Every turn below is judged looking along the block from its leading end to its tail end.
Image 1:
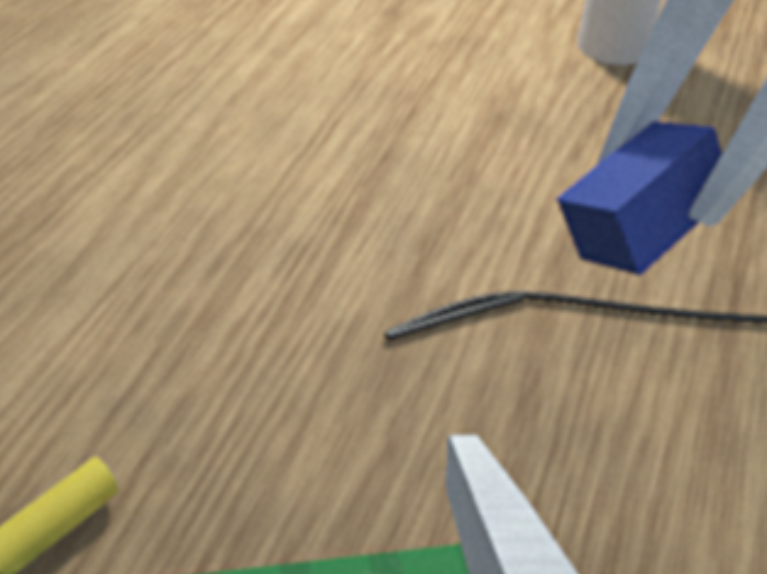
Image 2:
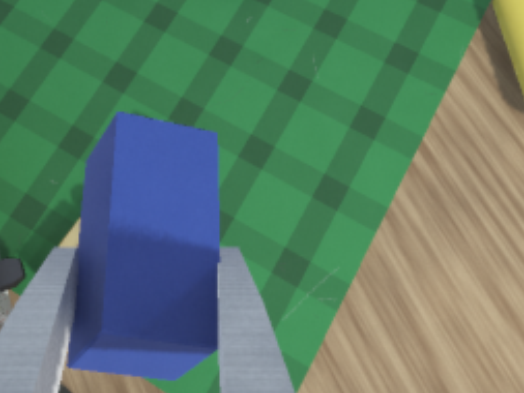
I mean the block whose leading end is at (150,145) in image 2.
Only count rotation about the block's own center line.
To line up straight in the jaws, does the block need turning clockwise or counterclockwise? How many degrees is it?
clockwise, 22 degrees
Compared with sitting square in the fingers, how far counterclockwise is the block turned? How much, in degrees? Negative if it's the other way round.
+22
